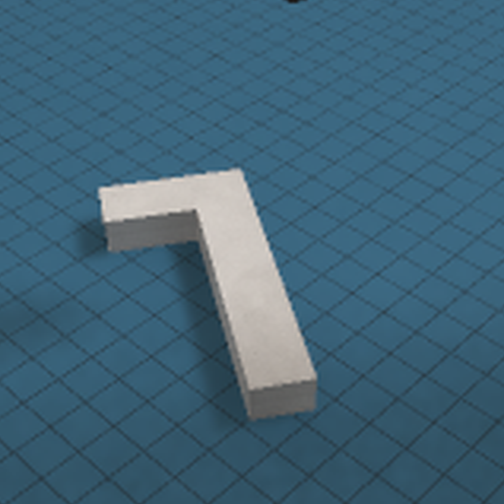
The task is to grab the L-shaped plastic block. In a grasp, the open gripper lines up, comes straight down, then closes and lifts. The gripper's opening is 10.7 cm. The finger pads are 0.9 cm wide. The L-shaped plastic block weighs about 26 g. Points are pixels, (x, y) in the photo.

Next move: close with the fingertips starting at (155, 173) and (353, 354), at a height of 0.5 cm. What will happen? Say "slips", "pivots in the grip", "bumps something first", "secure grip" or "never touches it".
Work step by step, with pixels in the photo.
Way in: clear.
The fingers overlap it by 0.8 cm from their tips.
They meet a corner or a slope.
That's too steep for friction to hold.
Answer: slips
